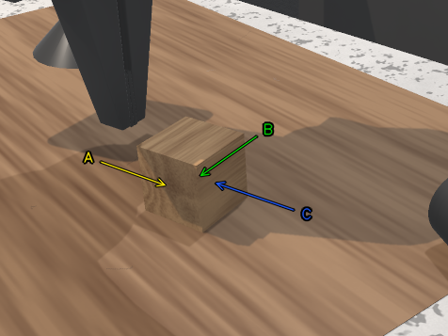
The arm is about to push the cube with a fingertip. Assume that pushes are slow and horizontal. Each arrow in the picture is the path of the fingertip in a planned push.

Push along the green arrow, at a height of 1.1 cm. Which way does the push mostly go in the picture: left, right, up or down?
left

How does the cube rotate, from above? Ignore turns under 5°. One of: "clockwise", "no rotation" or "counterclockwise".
no rotation
